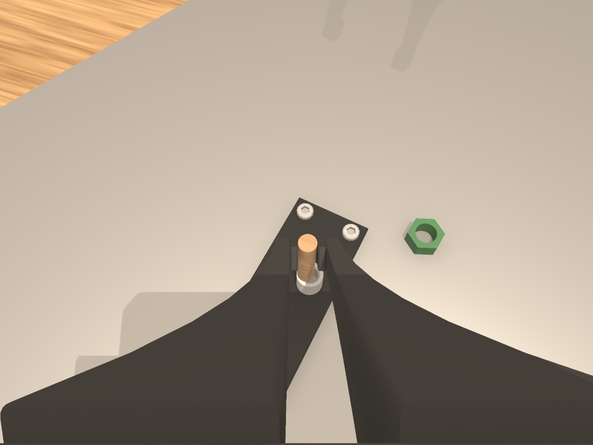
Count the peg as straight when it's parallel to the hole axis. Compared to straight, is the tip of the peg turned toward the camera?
No

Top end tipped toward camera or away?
toward

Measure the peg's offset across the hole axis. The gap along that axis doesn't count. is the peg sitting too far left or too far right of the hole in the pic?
too far left

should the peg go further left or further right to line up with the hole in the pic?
further right
